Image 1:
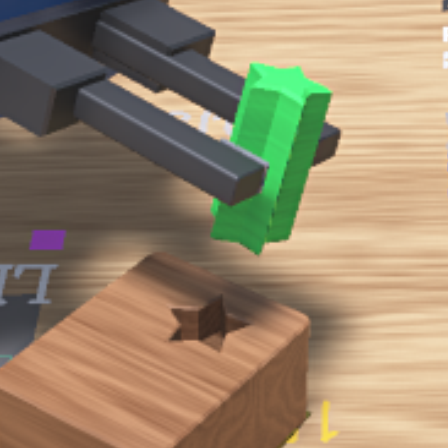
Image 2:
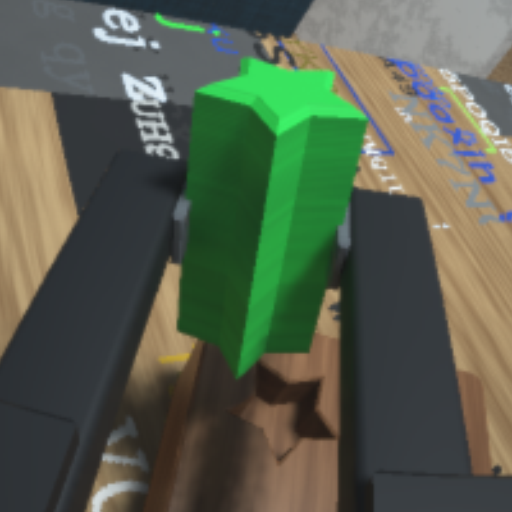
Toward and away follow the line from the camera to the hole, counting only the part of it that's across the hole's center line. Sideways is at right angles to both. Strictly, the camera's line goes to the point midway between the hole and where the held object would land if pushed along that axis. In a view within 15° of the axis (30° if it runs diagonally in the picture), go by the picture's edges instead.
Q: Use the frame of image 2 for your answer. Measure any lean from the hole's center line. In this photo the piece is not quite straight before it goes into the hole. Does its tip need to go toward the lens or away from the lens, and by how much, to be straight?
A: Away from the lens, 2°
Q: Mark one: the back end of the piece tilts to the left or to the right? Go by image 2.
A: left
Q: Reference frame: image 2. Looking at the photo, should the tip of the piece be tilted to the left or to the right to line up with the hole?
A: To the left.
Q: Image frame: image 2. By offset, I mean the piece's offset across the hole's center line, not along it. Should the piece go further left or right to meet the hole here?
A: right
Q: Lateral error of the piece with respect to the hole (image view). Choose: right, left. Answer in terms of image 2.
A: Left
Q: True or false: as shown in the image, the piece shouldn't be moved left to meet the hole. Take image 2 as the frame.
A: True
